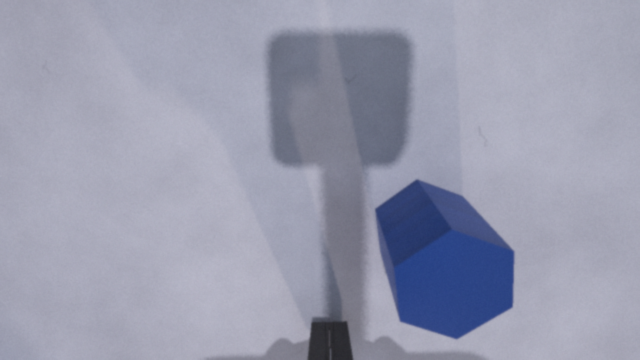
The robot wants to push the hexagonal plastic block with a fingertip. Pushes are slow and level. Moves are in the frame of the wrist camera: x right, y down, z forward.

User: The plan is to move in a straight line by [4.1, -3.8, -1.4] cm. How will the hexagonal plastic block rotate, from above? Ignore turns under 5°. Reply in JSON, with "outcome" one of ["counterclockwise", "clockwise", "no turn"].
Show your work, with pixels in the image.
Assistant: The push goes from [329, 336] to [433, 257].
In the image, it goes mostly right.
The center of mass is at [434, 251]. Projected to the push's height, it's at [423, 229].
The push's line passes below the center of mass.
Pushing right, below the center of mass, turns it counterclockwise.
Answer: {"outcome": "counterclockwise"}
